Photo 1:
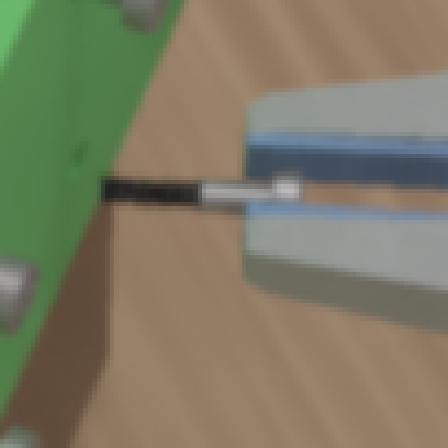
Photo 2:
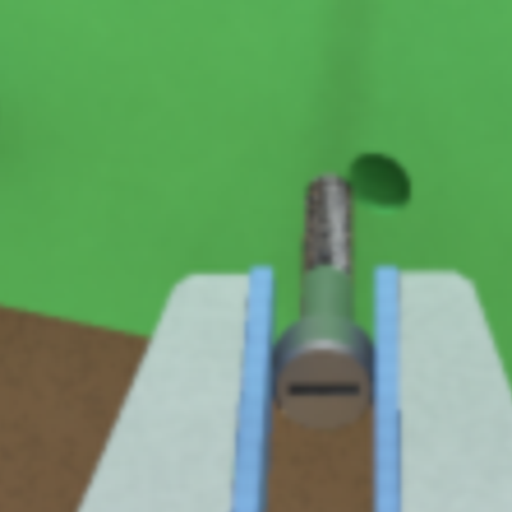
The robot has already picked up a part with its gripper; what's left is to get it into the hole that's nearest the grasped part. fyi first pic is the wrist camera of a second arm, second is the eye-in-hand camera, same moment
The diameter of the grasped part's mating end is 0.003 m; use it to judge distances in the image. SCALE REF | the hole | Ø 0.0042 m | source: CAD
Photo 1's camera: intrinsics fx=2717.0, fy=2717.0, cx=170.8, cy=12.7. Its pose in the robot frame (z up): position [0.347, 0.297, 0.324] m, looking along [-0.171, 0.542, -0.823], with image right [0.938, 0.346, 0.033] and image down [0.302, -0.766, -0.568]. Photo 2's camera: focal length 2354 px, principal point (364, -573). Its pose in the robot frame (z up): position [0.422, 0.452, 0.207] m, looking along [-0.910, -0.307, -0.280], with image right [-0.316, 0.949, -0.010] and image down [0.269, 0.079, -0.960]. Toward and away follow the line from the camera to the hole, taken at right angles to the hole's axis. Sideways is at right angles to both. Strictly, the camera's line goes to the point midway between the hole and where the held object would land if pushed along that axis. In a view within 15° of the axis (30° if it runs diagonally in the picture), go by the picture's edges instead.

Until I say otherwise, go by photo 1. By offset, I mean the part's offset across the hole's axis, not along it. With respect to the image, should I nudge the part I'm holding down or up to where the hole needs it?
up
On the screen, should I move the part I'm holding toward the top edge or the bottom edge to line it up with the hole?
top
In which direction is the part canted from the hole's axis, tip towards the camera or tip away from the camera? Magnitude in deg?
towards, 10°
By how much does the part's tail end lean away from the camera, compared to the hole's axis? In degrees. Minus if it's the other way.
10
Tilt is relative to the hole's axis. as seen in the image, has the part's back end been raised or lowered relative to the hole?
it's been raised.
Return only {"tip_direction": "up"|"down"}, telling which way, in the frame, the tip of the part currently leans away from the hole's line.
{"tip_direction": "down"}
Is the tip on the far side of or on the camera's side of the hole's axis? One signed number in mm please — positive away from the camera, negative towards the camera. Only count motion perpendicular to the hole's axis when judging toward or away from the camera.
-1.7
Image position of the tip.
(98, 190)
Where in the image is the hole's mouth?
(77, 163)
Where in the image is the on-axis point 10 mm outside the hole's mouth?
(185, 199)
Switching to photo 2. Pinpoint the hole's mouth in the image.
(379, 183)
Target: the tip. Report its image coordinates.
(329, 193)
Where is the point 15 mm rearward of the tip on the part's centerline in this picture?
(324, 360)
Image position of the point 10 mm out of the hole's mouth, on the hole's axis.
(325, 281)
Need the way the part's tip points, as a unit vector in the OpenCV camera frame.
[0.00, -0.29, 0.96]
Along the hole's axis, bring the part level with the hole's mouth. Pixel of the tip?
(344, 167)
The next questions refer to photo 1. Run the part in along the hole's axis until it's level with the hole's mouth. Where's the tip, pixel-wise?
(67, 179)
